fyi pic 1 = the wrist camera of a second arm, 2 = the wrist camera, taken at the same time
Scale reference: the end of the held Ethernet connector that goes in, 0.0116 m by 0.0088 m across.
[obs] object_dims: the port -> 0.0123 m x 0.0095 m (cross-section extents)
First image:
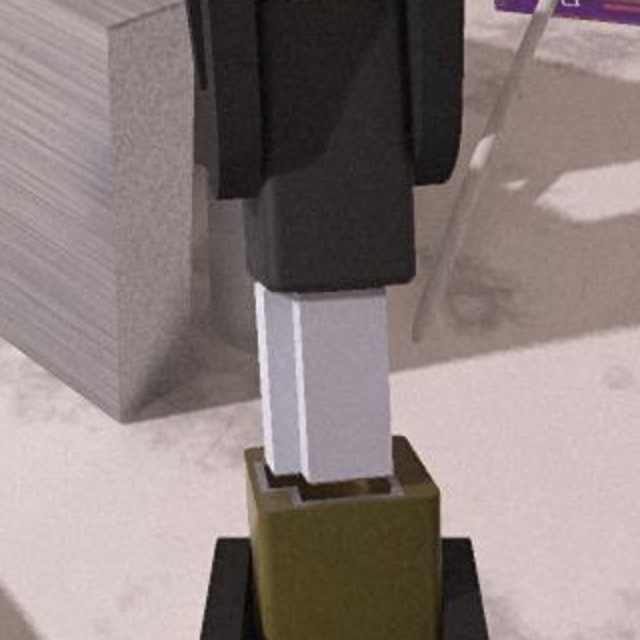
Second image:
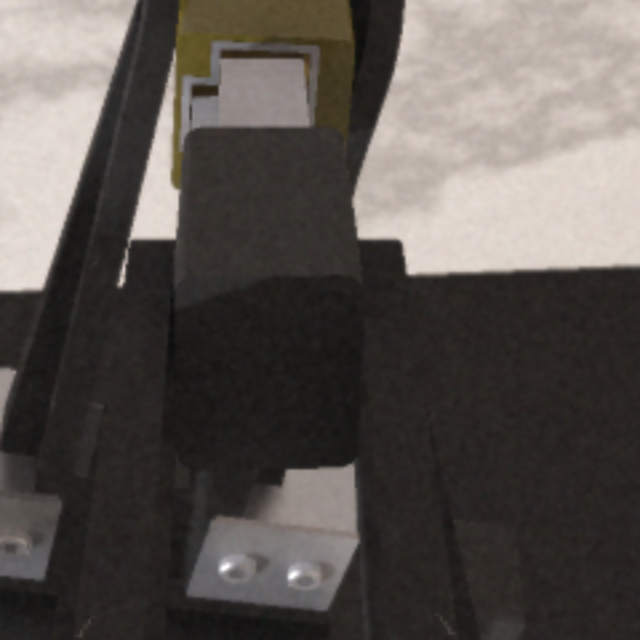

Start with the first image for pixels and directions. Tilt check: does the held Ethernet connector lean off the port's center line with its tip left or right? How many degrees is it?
0.5° right
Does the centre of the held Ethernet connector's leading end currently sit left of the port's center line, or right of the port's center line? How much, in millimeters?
0 mm
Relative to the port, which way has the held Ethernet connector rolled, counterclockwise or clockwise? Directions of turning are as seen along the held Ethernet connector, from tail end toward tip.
Counterclockwise
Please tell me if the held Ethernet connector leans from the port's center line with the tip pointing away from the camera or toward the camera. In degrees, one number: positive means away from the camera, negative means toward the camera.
-5.2
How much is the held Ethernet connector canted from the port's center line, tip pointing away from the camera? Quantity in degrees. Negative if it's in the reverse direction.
-5.2
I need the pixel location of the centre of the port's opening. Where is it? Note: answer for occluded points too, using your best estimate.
(336, 470)
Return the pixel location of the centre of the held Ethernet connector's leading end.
(336, 463)
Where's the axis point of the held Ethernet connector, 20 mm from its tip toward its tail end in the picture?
(324, 216)
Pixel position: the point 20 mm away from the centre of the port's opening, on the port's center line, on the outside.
(326, 227)
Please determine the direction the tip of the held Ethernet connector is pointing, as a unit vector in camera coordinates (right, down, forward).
[0.05, 0.98, 0.19]
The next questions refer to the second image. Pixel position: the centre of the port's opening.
(261, 117)
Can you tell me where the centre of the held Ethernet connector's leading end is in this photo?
(261, 123)
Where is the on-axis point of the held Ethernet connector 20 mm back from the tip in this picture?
(264, 245)
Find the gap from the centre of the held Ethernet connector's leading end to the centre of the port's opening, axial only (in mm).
1
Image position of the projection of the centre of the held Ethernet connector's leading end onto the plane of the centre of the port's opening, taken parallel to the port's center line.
(261, 119)
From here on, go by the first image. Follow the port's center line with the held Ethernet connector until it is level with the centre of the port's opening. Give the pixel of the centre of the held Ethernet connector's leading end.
(337, 471)
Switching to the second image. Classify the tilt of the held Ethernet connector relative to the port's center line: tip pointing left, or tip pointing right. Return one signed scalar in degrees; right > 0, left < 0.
-0.5
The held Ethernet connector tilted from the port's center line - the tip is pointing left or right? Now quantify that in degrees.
0.5° left
